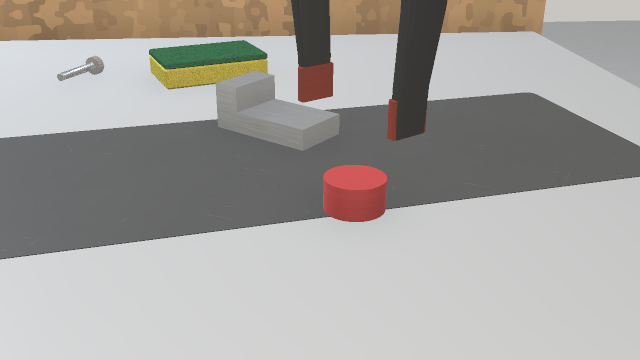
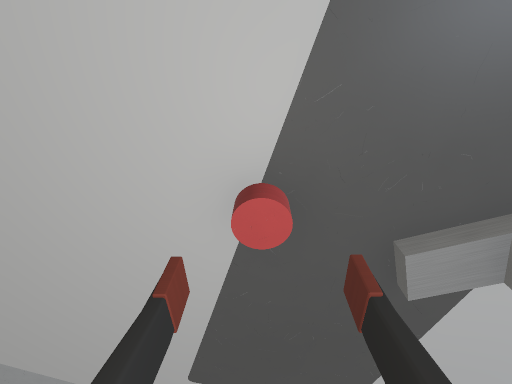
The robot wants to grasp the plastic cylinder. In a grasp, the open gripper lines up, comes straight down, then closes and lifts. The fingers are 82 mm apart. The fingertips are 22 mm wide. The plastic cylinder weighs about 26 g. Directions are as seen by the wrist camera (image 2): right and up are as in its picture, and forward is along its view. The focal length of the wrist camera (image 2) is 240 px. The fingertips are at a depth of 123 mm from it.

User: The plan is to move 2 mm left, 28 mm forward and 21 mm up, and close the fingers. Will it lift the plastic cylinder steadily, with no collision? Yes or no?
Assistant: No

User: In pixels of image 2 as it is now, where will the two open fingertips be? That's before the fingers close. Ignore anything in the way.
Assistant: (196, 227) and (326, 225)

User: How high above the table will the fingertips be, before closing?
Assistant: 29 mm
